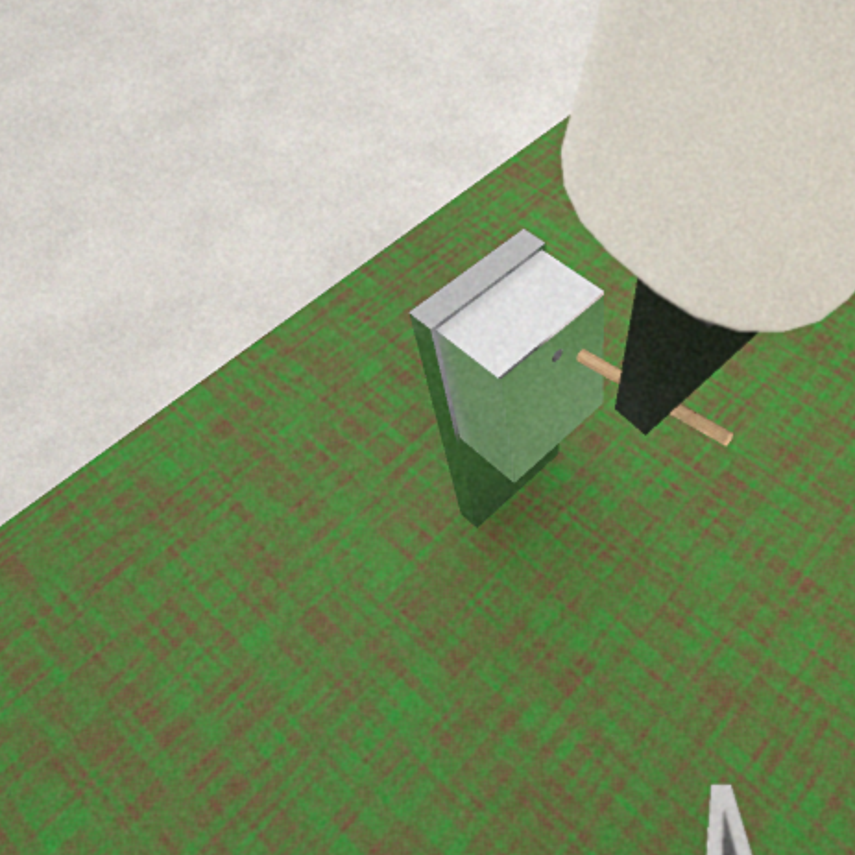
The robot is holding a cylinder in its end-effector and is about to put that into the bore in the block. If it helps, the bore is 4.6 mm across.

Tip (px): [581, 355]
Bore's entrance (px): [557, 355]
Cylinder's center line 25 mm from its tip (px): [649, 393]
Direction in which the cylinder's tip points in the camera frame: [-0.78, -0.45, 0.44]
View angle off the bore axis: 63.2 degrees
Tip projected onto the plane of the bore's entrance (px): [557, 338]
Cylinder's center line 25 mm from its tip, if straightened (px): [645, 401]
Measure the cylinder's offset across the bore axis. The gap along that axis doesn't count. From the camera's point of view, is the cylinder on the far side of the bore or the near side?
The near side
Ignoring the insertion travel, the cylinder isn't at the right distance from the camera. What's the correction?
Move it farther from the camera.
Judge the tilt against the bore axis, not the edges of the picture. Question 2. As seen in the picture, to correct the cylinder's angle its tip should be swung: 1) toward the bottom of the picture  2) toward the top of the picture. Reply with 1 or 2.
2
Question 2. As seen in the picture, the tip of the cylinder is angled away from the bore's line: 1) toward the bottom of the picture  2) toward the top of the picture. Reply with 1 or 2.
1
